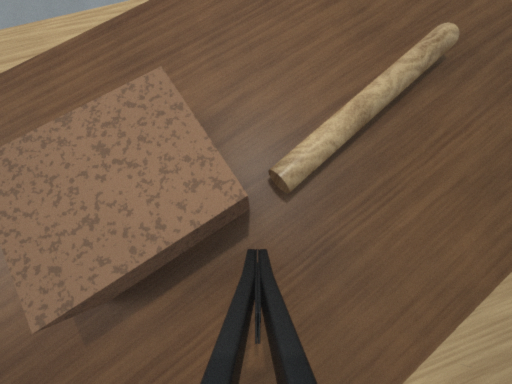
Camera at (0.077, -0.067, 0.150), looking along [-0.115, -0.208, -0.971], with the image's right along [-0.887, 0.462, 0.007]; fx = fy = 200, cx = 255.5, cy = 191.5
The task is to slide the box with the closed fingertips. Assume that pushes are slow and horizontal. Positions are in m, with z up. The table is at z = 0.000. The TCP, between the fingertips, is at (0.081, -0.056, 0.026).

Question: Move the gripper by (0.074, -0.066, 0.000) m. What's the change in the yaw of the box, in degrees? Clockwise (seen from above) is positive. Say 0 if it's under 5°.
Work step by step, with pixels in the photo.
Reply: The push goes from (257, 261) to (100, 220).
In the photo, it goes mostly left.
The center of mass is at (132, 188).
The push's line passes below the center of mass.
Pushing left, below the center of mass, turns it clockwise.
Answer: 23

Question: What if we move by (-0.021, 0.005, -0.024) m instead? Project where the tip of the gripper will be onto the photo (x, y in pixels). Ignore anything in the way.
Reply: (287, 250)

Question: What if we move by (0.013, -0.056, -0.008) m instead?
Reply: (202, 192)

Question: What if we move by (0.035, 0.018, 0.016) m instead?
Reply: (209, 336)
